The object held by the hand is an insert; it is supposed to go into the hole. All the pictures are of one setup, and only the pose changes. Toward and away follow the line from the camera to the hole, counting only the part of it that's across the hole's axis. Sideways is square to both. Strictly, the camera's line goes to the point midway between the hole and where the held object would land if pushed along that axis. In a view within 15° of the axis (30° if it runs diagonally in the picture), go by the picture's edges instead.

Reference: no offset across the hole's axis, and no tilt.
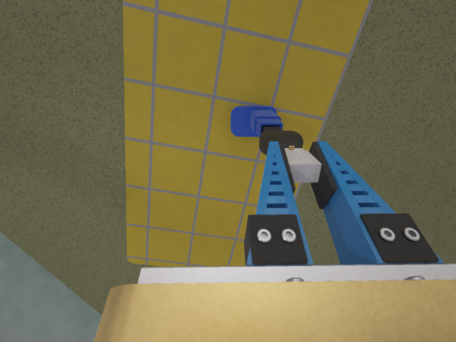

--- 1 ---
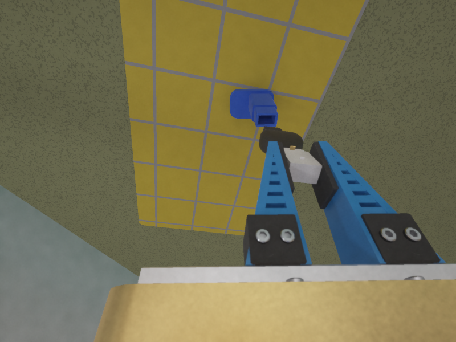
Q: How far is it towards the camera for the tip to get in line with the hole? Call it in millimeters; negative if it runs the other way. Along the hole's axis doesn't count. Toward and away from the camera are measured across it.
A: 0.0
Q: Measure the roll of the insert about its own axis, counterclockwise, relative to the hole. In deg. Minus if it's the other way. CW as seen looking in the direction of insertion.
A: -7
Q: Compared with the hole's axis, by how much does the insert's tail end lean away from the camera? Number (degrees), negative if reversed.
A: -11
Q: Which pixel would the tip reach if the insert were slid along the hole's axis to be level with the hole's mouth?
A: (266, 120)

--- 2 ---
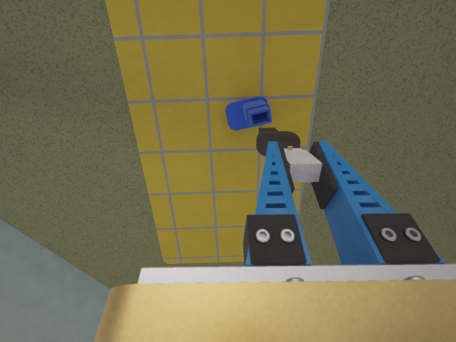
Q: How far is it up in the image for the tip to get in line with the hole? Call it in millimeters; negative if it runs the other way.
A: 6.4
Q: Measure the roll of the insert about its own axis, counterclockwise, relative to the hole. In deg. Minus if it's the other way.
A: -13
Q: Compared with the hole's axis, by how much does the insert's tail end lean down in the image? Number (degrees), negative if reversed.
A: -1
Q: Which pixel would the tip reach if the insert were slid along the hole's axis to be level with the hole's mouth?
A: (262, 125)

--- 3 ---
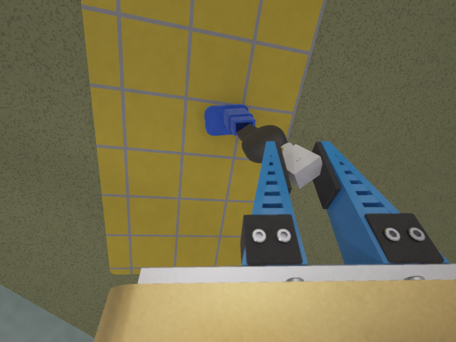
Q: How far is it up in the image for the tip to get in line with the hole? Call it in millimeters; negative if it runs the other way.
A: 0.1
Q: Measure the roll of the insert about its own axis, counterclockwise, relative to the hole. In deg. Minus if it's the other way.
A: 27
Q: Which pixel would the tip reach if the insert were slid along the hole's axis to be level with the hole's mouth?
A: (241, 127)
